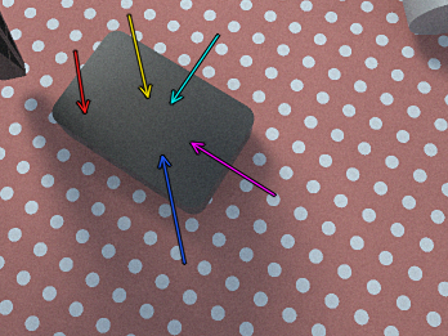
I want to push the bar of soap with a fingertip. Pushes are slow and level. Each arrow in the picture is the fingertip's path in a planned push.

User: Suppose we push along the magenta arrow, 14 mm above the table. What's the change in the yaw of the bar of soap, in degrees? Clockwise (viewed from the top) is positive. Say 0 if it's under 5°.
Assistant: 0
